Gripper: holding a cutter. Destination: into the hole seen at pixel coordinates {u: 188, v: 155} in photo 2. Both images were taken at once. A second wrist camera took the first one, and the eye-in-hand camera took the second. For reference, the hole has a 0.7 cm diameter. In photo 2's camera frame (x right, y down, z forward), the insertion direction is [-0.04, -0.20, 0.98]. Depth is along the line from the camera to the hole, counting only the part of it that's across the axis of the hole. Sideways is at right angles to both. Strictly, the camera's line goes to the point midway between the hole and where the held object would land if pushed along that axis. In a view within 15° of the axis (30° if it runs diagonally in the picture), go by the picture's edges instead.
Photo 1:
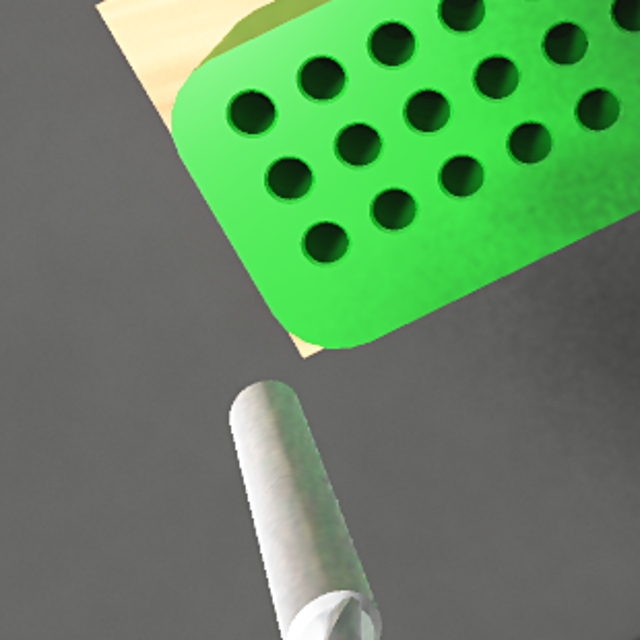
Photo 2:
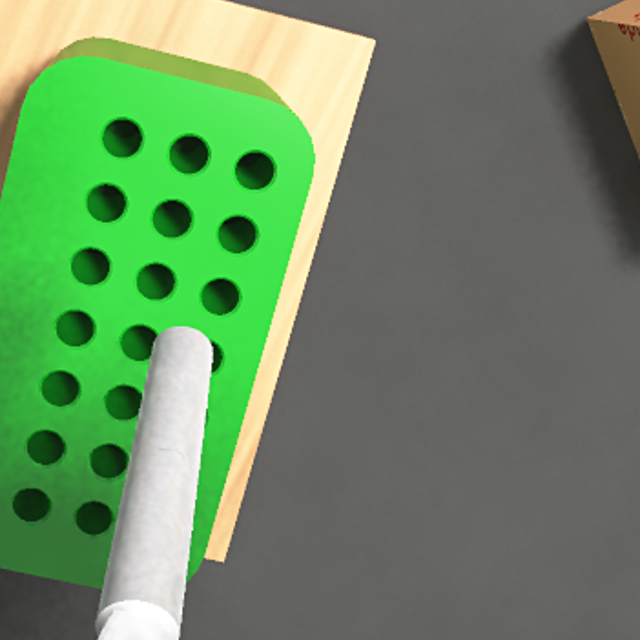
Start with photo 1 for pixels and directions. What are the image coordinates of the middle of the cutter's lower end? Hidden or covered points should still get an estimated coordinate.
(264, 410)
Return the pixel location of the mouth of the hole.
(289, 179)
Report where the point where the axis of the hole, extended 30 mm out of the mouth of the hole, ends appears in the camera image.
(259, 254)
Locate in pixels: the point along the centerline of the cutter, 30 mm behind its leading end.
(317, 583)
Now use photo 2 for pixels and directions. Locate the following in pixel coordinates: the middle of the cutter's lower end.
(183, 347)
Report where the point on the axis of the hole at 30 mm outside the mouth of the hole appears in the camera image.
(197, 194)
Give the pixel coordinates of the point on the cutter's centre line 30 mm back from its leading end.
(147, 564)
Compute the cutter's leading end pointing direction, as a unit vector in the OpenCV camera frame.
[0.10, -0.45, 0.89]
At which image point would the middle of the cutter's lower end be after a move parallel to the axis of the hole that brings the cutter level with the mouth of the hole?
(168, 192)
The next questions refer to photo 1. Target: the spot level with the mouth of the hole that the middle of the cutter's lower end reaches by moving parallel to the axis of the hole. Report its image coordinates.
(337, 168)
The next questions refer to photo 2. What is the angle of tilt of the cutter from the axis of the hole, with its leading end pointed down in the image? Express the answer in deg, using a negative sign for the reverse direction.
-15
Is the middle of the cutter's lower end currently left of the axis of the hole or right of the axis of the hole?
left
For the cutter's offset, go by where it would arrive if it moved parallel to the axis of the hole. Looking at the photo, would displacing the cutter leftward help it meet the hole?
No
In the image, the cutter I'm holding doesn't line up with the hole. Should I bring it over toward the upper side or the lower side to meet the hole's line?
upper
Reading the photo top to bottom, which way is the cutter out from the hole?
Toward the bottom
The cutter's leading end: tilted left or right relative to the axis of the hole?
right
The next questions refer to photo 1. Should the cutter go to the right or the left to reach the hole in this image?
The left
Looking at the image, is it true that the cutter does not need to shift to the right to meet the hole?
Yes
